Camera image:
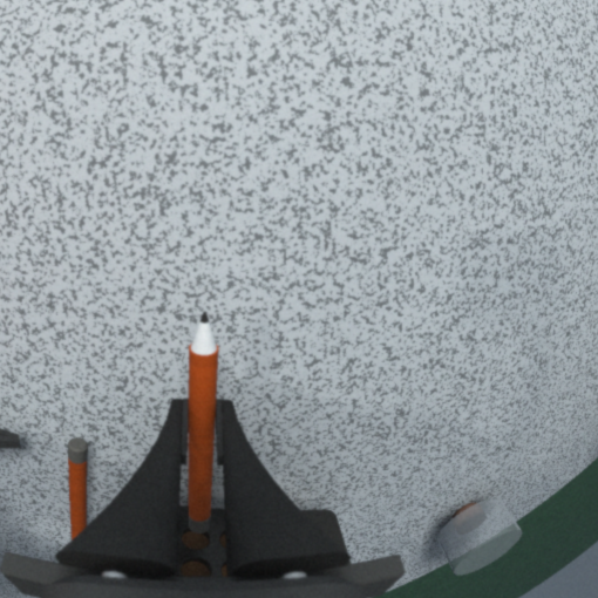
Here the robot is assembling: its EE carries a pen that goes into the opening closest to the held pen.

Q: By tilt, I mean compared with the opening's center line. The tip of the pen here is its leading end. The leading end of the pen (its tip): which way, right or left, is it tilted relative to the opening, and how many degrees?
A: Right, 8°
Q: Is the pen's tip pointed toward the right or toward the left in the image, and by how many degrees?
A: Toward the right, 8°
